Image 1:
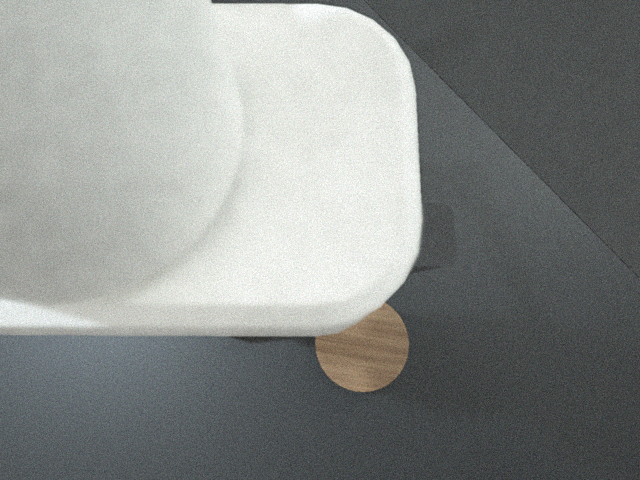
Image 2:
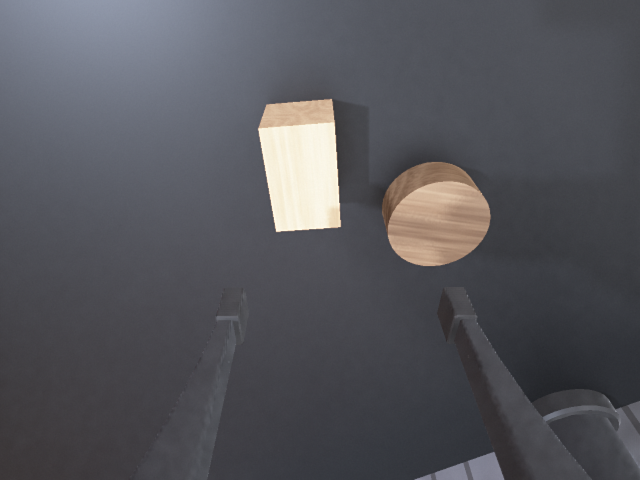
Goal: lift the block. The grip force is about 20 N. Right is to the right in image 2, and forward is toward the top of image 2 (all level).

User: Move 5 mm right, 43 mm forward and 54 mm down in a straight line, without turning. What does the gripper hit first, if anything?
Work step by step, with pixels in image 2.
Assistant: Path of the gripper's tip: (343, 301) to (351, 140)
Height above the table: 114 mm to 60 mm
Nothing is in the way.
Answer: Nothing
